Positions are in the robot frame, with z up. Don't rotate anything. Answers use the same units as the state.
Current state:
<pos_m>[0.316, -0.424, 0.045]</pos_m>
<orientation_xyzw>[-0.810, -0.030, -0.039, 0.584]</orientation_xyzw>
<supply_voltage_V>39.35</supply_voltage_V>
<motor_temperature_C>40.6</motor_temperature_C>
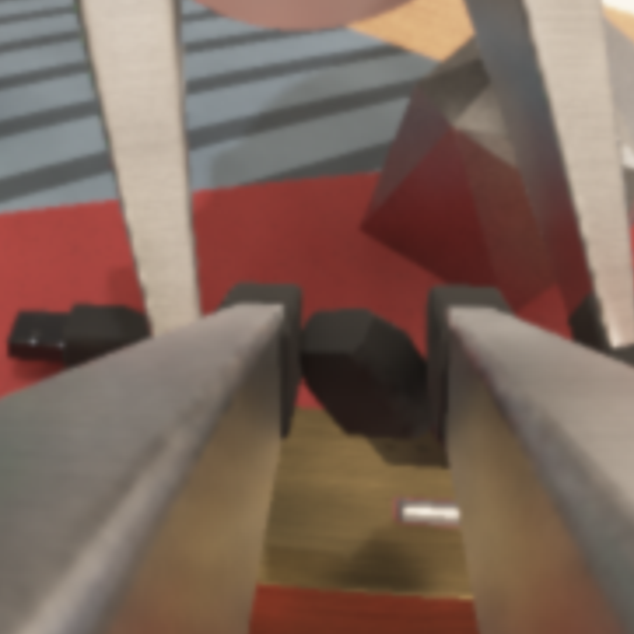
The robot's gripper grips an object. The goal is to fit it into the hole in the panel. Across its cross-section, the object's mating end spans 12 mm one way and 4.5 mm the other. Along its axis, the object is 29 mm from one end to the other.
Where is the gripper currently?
[0.316, -0.424, 0.045]

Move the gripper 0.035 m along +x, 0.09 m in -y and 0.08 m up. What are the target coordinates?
[0.351, -0.514, 0.125]
